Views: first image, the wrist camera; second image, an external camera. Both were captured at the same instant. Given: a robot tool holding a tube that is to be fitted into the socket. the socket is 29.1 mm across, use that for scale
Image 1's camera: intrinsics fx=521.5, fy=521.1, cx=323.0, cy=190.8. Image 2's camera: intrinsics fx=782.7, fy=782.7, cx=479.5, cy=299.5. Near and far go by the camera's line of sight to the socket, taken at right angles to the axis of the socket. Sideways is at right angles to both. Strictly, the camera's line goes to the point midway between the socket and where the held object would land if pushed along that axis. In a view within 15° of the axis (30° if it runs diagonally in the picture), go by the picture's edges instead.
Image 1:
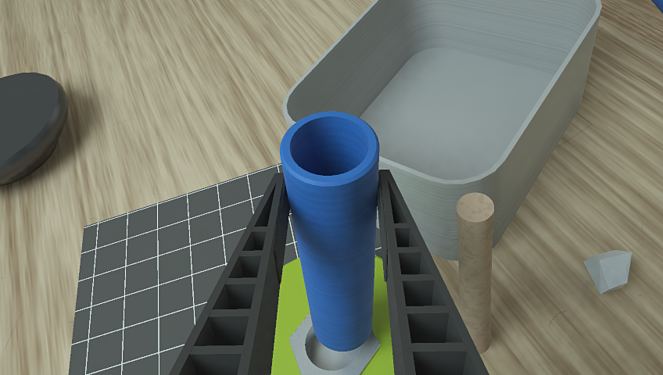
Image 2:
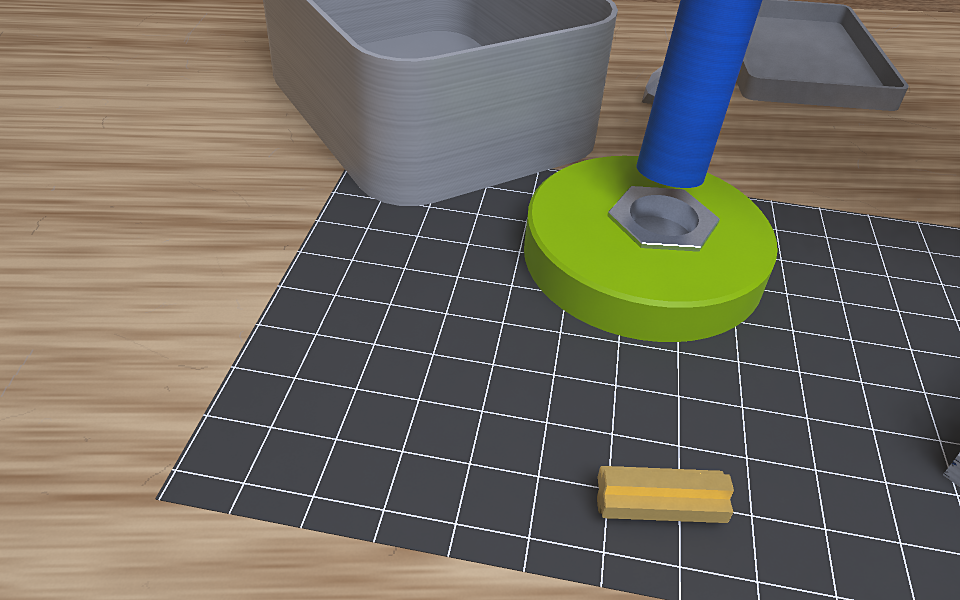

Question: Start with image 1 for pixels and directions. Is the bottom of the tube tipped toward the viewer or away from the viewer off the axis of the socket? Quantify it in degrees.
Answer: Away, 5°
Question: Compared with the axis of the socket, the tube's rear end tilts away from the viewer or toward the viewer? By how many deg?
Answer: Toward, 5°
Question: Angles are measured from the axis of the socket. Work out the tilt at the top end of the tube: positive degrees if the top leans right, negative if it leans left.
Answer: +8°
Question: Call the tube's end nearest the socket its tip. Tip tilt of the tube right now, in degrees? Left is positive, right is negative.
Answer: +8°
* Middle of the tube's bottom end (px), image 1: (342, 322)
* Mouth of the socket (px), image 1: (333, 341)
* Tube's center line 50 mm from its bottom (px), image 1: (338, 272)
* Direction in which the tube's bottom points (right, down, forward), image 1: [0.06, 0.60, 0.80]
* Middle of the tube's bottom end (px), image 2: (670, 172)
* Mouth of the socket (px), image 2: (664, 214)
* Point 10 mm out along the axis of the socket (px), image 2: (669, 195)
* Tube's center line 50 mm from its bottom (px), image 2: (705, 53)
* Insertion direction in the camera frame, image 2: [-0.05, 0.74, 0.67]
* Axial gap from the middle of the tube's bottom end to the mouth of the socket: 15.7 mm
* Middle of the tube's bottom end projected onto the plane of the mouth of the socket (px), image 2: (662, 203)
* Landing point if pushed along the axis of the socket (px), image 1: (348, 335)
